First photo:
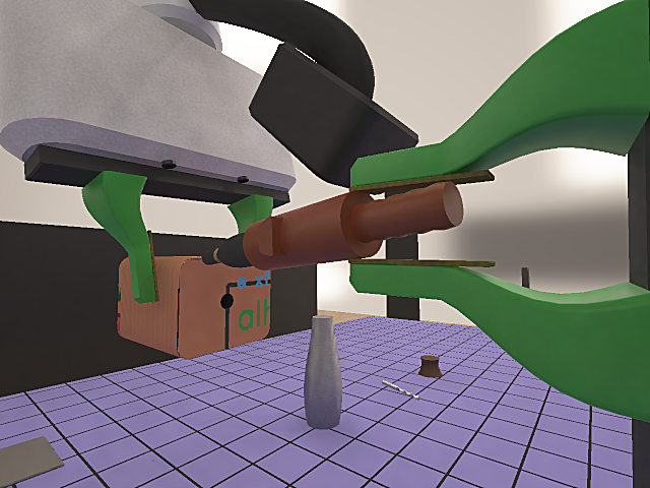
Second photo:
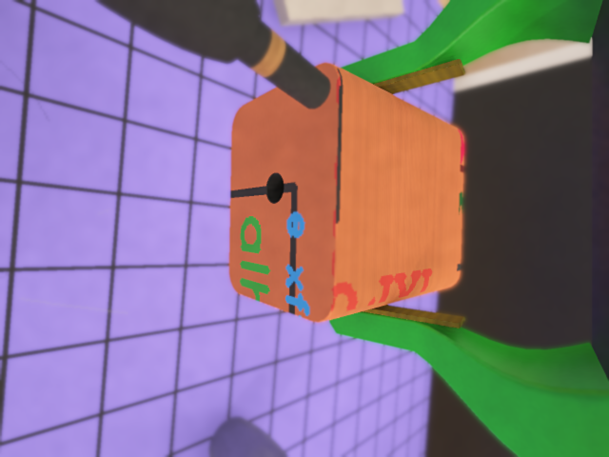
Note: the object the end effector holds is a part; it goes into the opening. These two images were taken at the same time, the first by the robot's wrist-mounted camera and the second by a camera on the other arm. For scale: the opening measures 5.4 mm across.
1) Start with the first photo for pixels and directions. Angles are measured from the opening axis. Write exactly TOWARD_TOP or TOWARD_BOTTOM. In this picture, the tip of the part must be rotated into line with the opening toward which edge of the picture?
TOWARD_TOP
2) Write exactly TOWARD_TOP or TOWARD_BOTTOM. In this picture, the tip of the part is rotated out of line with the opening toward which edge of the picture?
TOWARD_BOTTOM
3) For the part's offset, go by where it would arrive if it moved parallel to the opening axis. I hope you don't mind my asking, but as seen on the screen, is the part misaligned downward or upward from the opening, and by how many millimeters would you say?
Upward, 15 mm
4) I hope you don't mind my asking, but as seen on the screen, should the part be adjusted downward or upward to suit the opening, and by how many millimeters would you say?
Downward, 15 mm
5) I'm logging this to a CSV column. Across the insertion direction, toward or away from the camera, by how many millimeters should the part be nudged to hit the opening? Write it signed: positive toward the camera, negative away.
-14
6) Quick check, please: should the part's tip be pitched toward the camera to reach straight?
Yes
